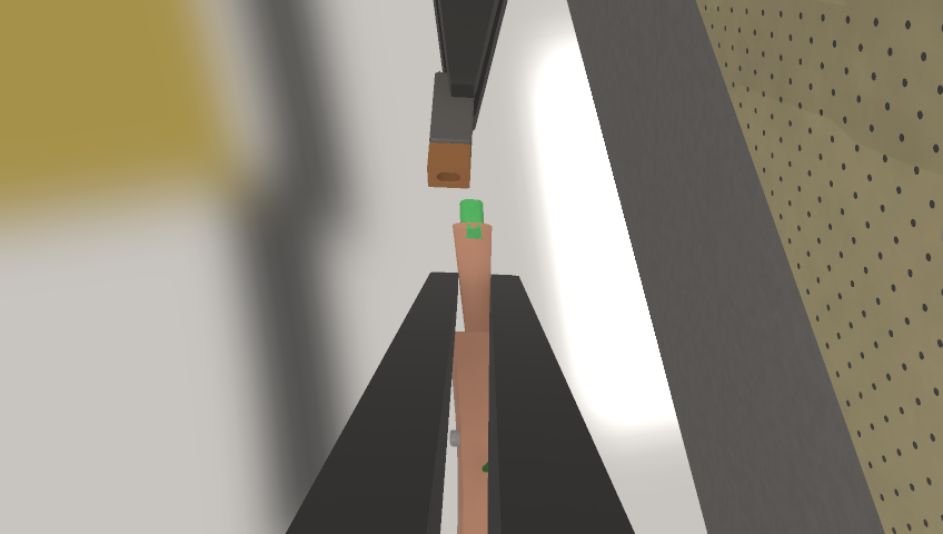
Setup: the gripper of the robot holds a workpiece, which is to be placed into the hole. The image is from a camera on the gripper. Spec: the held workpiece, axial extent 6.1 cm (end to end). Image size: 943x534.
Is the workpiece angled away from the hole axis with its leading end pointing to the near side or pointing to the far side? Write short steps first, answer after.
If it were straight, the workpiece would be seen about 56° from end-on
It's seen about 61° from end-on
Its back end leans 61 - 56 = 5° to the far side, so its leading end points to the near side
Answer: Near side
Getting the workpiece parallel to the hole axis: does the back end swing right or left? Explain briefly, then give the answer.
Leading end at (471, 202)
50 mm back along its center line: (485, 498)
If it were straight, that would be at (457, 492)
The difference has a component of 28.6 px right
At about 6.85 px/mm, that's 28.6 / 6.85 = 4.2 mm
Its back end leans asin(4.2 / 50) = 5° that way, so its leading end points left
Answer: Left
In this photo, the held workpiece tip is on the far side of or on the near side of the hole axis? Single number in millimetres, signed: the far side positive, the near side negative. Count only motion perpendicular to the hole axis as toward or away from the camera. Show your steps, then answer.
Leading end at (471, 202), hole at (448, 177)
Gap along the axis ≈ 8.5 mm
Pushed straight in, it lands at (473, 163)
Its miss has a component of 15.6 px to the near side
Scale that way ≈ 3.28 px/mm
Offset = 15.6 / 3.28 = 4.8 mm
Answer: -4.8
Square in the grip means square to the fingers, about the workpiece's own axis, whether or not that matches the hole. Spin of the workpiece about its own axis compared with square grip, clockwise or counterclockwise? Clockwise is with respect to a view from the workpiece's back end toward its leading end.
Clockwise
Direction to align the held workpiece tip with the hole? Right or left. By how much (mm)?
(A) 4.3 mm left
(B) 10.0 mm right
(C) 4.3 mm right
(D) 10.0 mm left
A
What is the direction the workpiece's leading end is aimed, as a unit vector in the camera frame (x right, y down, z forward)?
[-0.04, -0.91, 0.41]
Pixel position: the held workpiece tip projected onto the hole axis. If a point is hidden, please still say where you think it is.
(446, 216)
